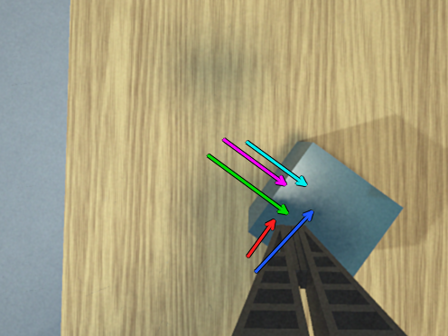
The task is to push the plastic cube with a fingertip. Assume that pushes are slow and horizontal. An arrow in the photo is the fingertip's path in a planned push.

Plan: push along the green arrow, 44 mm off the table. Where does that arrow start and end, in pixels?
From (208, 155) to (286, 212)

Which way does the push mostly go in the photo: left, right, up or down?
right

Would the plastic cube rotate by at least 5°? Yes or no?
Yes
